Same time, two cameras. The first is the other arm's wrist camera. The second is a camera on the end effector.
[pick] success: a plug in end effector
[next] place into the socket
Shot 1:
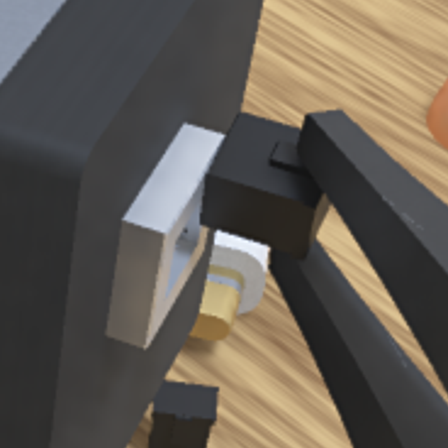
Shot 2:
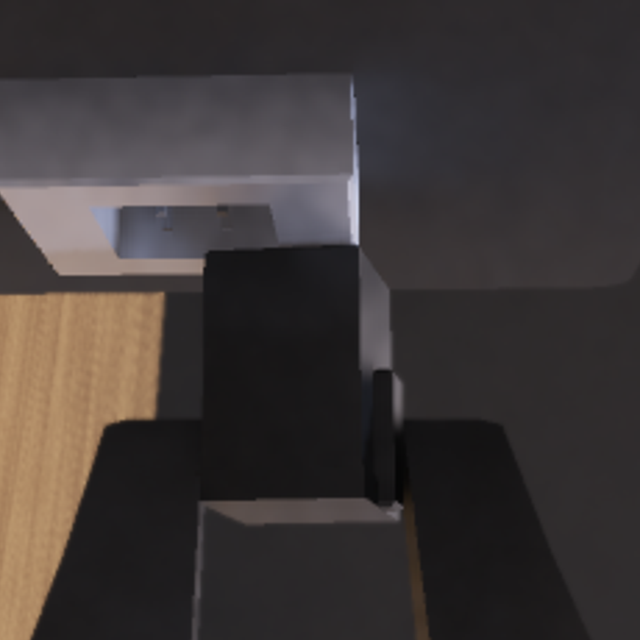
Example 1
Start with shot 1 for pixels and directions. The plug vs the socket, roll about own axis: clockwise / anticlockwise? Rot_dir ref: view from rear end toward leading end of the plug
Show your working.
Across its leading end, its midline runs from (201, 199) to (234, 137)
Matched to the socket, that would run from (202, 193) to (233, 142)
So it's rolled about 8° anticlockwise
=> Anticlockwise
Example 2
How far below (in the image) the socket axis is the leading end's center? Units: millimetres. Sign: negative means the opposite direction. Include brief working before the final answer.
Leading end at (218, 167), socket at (186, 243)
Gap along the axis ≈ 0.1 mm
Pushed straight in, it lands at (217, 167)
Its miss has a component of 81.6 px toward the top of the picture
Scale that way ≈ 6.8 px/mm
Offset = 81.6 / 6.8 = 12.0 mm
=> -12.0
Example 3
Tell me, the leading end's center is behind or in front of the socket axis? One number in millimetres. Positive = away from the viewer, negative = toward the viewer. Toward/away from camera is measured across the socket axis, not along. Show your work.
Shot 1: leading end at (218, 167), socket at (186, 243)
Shot 2: leading end at (300, 268), socket at (190, 233)
Let g be the gap along the axis, d the offset away from shot 1's camera, and s the offset downward in shot 1
s ≈ -12.0 mm
In shot 1 it looks 0.8 mm out along the axis: 0.98 g + 0.18 d = 0.8
In shot 2 it looks 8.0 mm across the axis (right is positive): -0.54 d - 0.84 s = 8.0
Solving: g = 0.1 mm, d = 3.9 mm
=> 3.9
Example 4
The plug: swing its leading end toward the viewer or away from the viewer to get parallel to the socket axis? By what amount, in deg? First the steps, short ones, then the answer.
If it were straight, the plug would be seen about 80° from end-on
It's seen about 80° from end-on
Its rear end leans 80 - 80 = 0°
=> 0°
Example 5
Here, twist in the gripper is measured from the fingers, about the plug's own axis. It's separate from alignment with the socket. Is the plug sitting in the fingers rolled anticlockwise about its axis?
Yes
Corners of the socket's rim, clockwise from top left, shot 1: (209, 185), (197, 244), (164, 301), (175, 241)
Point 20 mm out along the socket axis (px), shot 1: (313, 283)
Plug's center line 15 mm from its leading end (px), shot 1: (312, 196)
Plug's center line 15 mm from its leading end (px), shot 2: (301, 479)
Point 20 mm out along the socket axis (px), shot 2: (186, 537)
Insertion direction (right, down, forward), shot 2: [0.00, -0.95, 0.32]
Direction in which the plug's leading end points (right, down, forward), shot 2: [0.00, -0.95, 0.32]
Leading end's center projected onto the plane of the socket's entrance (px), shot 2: (300, 266)
